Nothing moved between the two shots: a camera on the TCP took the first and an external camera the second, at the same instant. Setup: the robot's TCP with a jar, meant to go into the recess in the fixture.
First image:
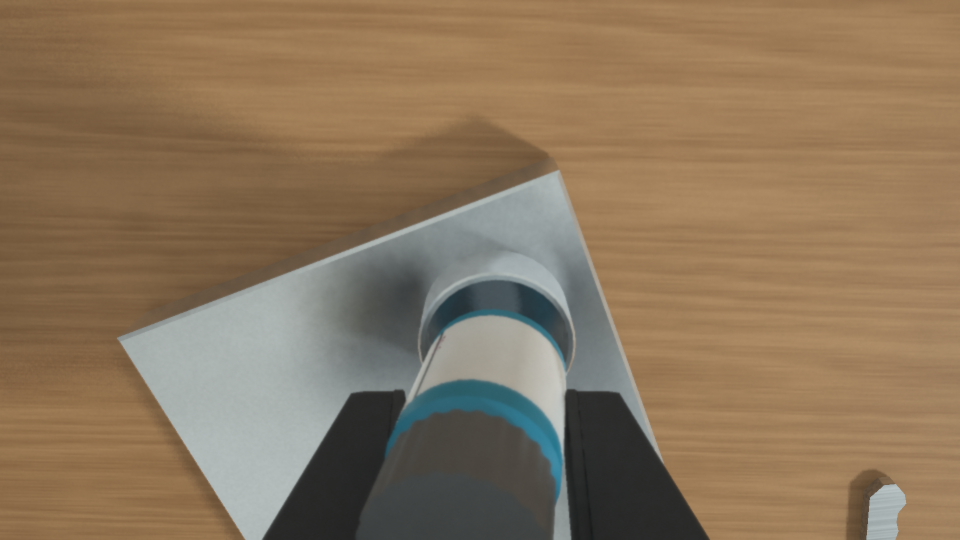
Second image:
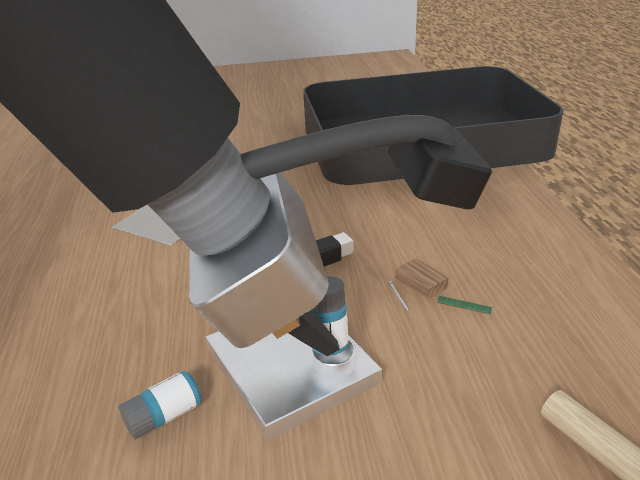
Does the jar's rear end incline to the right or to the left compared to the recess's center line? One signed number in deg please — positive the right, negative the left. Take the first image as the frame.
-8

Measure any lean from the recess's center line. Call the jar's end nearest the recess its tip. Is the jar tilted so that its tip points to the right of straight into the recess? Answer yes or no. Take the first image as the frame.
yes

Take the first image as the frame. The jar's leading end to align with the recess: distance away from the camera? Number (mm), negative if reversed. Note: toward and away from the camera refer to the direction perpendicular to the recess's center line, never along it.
-2

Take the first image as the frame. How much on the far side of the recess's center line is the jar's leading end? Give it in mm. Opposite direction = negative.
2
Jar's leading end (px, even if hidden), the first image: (497, 367)
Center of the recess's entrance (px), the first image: (496, 346)
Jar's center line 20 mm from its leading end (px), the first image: (480, 436)
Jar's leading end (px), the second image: (329, 346)
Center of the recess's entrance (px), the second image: (333, 349)
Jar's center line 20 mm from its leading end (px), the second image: (327, 318)
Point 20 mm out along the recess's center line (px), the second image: (332, 324)
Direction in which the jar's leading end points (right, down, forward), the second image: [0.07, 0.90, 0.43]
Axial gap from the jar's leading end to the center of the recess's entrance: 3 mm
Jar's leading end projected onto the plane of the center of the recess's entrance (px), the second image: (330, 349)
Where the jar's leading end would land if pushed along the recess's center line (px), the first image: (496, 359)

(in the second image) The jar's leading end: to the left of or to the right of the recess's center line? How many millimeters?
2 mm left

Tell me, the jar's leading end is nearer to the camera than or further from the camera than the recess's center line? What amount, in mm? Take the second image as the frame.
0 mm
